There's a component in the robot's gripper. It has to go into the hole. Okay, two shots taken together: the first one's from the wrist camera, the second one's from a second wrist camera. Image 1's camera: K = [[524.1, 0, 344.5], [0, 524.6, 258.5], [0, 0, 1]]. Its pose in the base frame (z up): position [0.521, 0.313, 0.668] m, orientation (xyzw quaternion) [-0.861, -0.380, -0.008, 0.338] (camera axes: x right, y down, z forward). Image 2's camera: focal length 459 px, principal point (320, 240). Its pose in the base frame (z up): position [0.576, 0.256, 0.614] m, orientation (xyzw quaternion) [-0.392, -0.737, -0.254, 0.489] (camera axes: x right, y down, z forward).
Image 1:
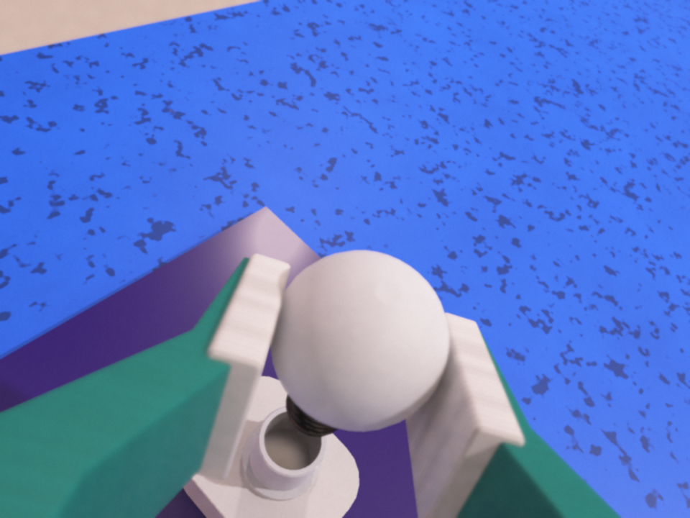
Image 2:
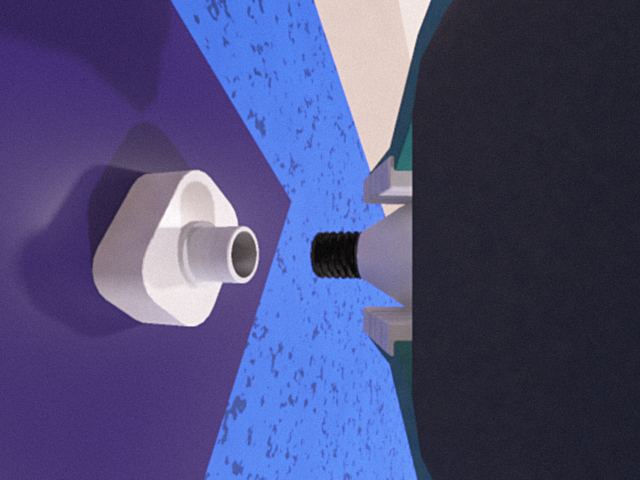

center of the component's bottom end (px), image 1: (316, 405)
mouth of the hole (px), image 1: (293, 439)
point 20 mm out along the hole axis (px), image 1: (310, 411)
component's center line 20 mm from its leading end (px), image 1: (340, 366)
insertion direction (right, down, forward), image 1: [-0.27, 0.58, 0.77]
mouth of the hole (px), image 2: (244, 254)
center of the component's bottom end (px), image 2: (319, 254)
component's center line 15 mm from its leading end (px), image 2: (368, 255)
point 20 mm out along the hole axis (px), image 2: (302, 254)
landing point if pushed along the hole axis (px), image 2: (243, 254)
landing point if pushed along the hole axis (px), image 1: (292, 442)
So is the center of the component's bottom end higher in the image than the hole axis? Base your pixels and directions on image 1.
no
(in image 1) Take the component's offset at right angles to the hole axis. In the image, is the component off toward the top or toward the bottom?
Bottom
